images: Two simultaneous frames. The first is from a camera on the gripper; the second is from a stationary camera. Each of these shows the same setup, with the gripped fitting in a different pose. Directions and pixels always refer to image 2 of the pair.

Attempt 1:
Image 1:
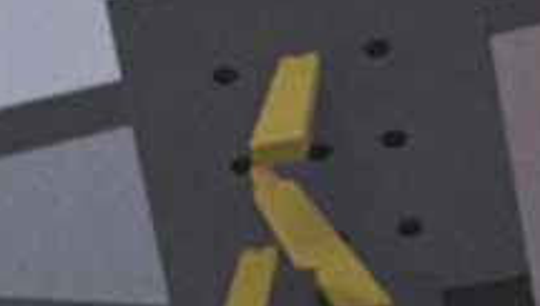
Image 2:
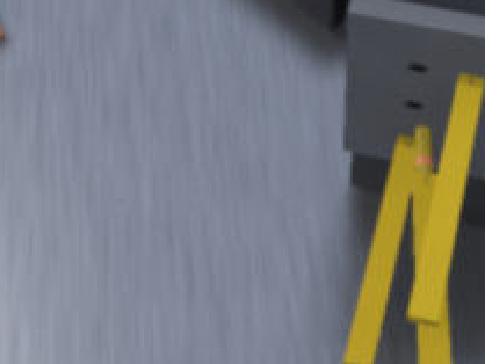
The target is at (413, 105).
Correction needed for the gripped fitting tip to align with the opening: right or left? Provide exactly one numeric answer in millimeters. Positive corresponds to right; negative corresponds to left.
-3
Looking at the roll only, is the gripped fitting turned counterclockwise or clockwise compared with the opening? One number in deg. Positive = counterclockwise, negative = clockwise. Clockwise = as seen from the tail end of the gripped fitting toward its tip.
-10
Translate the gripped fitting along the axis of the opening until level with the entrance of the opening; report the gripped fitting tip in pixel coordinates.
(428, 107)

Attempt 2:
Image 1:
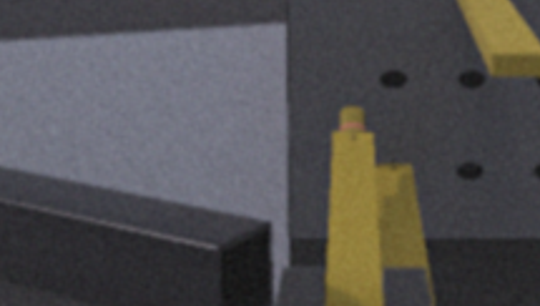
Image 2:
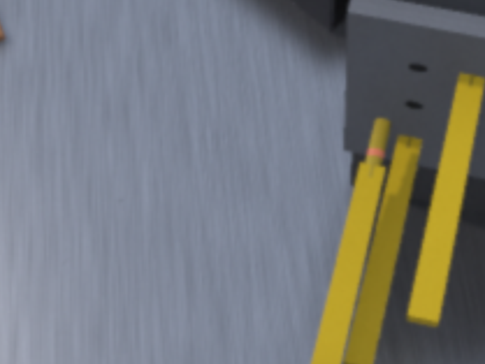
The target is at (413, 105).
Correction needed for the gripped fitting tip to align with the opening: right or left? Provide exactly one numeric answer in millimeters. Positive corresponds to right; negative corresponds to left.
6
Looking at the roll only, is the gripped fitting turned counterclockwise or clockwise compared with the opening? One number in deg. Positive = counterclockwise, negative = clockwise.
-2
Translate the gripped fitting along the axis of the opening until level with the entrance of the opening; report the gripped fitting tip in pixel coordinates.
(386, 111)

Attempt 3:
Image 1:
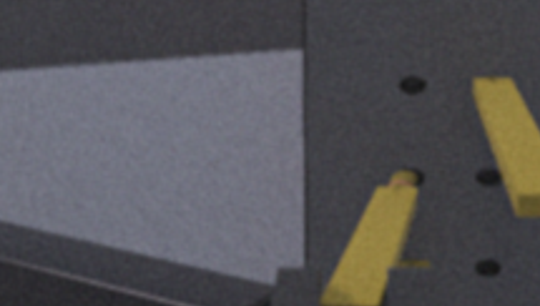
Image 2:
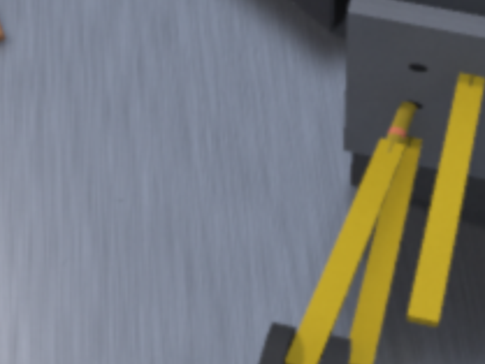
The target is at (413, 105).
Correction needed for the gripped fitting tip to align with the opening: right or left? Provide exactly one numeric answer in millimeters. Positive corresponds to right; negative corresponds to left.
1
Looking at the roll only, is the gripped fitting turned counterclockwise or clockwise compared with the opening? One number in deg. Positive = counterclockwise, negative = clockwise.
0
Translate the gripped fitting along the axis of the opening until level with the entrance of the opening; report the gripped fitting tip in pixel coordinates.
(409, 104)

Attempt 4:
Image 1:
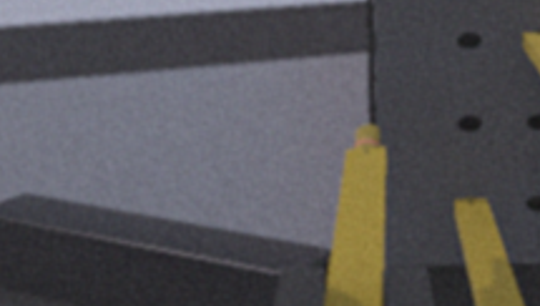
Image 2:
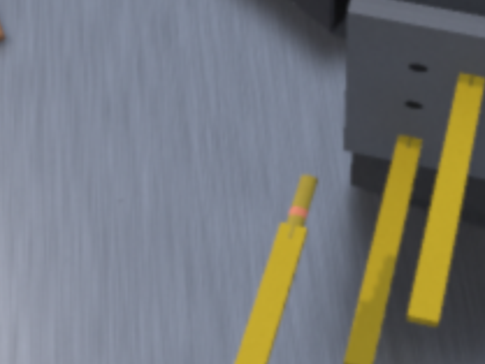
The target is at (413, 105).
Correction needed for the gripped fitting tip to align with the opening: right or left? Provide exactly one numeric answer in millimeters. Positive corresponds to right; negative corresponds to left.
18
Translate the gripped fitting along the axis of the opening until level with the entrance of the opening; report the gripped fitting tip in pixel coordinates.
(338, 76)

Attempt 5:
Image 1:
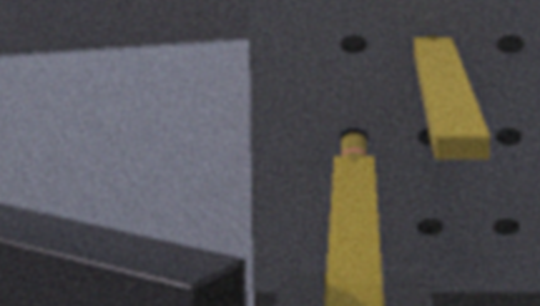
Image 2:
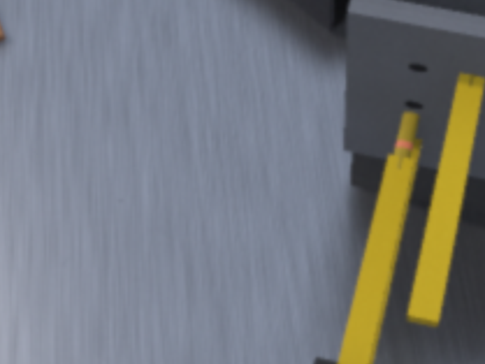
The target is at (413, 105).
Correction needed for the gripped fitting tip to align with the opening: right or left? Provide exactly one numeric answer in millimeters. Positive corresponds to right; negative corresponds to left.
0
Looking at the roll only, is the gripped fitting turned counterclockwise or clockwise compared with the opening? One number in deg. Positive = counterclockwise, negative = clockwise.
0
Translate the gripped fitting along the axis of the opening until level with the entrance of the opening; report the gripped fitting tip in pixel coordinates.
(413, 105)
